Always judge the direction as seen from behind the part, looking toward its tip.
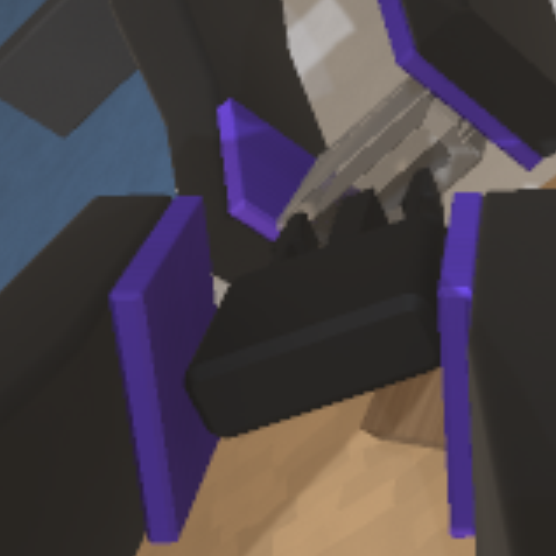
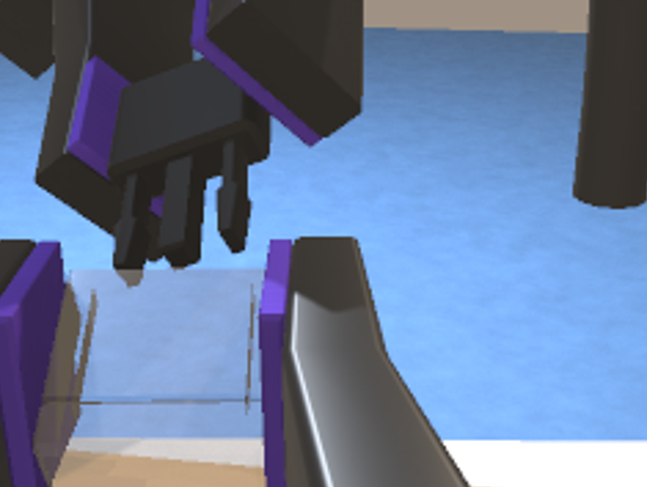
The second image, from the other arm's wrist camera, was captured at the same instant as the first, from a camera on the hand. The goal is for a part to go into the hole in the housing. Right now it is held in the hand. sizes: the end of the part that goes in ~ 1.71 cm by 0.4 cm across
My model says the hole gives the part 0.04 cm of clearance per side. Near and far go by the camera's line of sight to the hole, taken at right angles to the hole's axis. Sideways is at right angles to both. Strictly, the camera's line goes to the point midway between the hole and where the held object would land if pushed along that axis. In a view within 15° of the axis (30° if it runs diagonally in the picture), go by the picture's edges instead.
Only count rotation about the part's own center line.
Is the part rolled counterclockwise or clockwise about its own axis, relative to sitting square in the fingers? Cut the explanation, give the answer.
counterclockwise
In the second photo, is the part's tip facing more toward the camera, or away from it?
toward
